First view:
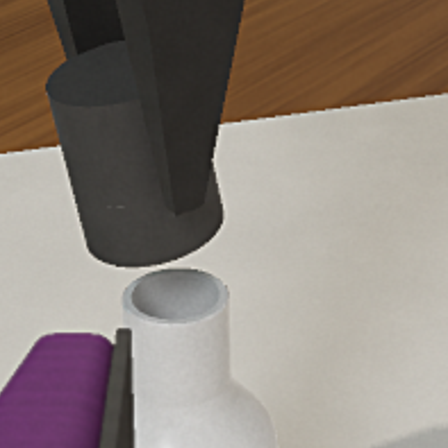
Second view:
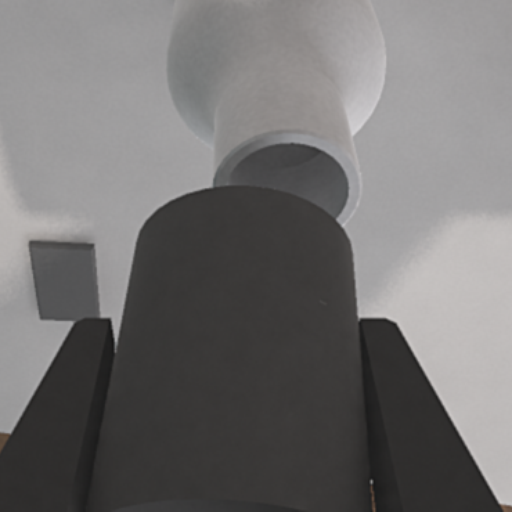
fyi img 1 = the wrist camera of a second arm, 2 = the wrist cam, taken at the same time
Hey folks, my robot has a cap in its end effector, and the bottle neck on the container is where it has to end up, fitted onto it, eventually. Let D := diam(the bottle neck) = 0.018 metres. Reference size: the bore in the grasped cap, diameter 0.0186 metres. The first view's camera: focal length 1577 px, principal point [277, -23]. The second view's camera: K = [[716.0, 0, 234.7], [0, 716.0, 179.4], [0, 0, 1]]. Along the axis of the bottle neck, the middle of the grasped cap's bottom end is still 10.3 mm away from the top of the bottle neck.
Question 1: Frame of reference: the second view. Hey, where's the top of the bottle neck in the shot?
[287, 193]

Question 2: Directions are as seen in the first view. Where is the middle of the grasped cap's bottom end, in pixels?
[155, 228]

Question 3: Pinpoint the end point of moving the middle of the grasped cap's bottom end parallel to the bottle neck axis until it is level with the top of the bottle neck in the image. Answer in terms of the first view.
[157, 281]

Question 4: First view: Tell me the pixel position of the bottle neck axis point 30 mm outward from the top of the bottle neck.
[169, 134]

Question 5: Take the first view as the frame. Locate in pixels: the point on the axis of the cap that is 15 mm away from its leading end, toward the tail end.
[136, 150]

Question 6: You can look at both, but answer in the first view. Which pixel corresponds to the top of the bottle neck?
[175, 295]

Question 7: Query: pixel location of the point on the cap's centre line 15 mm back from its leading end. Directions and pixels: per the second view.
[236, 384]

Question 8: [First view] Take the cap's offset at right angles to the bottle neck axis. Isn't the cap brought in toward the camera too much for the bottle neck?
No

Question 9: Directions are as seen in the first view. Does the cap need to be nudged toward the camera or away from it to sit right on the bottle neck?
Toward it

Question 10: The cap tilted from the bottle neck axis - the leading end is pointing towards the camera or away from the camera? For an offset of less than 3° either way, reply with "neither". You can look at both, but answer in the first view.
neither

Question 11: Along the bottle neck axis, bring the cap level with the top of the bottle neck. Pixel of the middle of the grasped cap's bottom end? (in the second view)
[242, 198]

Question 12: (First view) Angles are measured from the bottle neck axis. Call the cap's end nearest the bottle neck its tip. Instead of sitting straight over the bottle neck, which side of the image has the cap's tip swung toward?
Right

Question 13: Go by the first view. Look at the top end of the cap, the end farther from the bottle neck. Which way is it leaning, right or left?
Left

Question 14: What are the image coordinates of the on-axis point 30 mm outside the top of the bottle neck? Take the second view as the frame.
[307, 409]

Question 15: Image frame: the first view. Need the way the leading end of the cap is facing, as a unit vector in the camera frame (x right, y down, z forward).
[0.17, 0.91, 0.38]

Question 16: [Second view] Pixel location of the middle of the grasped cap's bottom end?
[243, 257]

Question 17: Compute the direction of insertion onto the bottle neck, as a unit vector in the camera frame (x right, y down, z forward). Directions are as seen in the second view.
[0.00, -0.60, 0.80]

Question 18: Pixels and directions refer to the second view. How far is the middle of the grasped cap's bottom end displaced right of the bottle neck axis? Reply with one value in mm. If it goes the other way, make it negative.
-5.3

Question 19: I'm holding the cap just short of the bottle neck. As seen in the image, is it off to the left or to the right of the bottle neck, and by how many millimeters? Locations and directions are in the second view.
To the left, 5.3 mm
